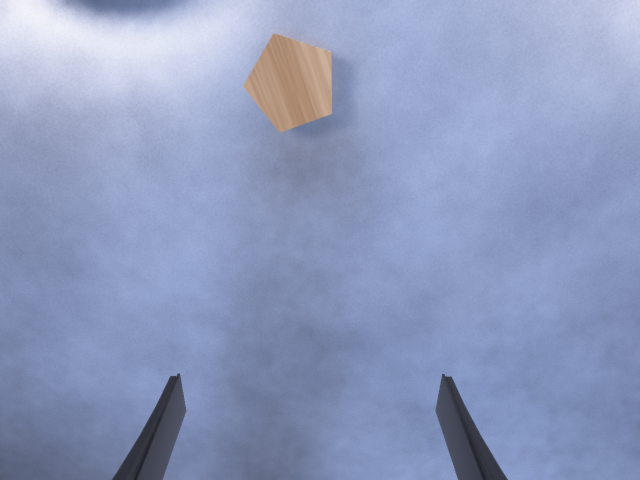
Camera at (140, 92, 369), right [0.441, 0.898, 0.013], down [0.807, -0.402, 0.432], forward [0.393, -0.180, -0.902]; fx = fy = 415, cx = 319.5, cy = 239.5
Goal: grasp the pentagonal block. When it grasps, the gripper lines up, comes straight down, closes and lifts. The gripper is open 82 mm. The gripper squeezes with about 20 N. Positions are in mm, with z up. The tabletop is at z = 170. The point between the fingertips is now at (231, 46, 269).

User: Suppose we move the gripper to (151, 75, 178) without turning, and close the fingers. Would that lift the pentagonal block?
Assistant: Yes.
